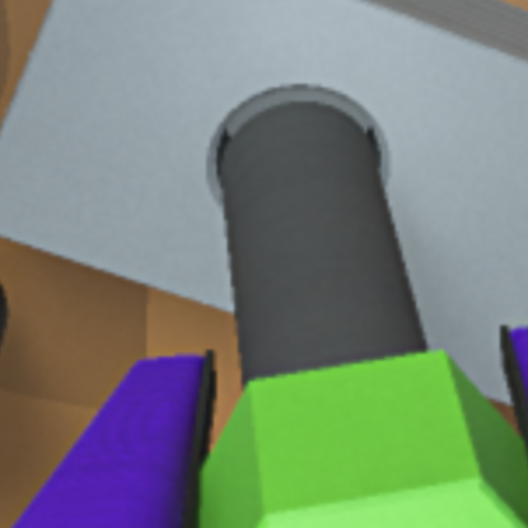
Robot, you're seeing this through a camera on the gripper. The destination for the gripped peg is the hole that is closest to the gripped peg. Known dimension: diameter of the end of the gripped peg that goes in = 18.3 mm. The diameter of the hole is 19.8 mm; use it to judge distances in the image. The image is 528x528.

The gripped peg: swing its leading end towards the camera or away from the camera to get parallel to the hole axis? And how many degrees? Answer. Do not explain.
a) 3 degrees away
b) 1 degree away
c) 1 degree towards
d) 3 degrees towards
a
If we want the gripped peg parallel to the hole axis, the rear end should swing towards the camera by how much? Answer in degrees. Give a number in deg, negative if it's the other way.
3
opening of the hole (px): [298, 167]
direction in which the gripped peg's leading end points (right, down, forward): [-0.18, -0.40, 0.90]
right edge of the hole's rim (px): [381, 165]
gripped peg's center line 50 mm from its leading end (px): [353, 459]
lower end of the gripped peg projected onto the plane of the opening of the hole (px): [298, 159]
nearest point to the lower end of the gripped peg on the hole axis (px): [298, 177]
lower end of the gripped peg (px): [298, 169]
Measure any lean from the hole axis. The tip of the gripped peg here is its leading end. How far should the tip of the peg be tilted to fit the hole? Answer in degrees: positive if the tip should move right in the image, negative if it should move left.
+5°
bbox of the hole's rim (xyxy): [215, 92, 381, 238]
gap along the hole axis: 2.4 mm
